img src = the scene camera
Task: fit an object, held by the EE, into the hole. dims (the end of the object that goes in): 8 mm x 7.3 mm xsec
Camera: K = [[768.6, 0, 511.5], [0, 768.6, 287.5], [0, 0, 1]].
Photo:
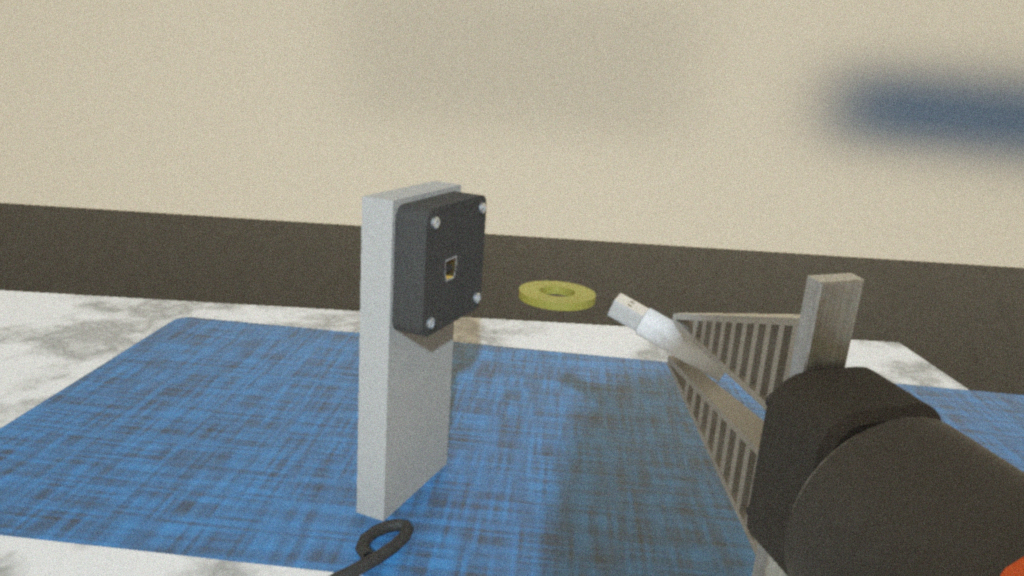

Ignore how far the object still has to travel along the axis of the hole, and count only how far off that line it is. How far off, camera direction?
3.9 mm too close to the camera.
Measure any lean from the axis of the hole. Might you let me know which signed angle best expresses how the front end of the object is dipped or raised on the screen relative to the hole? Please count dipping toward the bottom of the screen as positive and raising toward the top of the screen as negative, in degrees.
-19°
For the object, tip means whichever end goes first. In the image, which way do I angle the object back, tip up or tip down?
Tip down
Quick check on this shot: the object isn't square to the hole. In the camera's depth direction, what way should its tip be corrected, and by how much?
Away from the camera, 7°
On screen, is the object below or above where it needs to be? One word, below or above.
below
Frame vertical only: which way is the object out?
Toward the bottom
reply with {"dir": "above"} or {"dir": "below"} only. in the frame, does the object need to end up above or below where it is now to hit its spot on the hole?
{"dir": "above"}
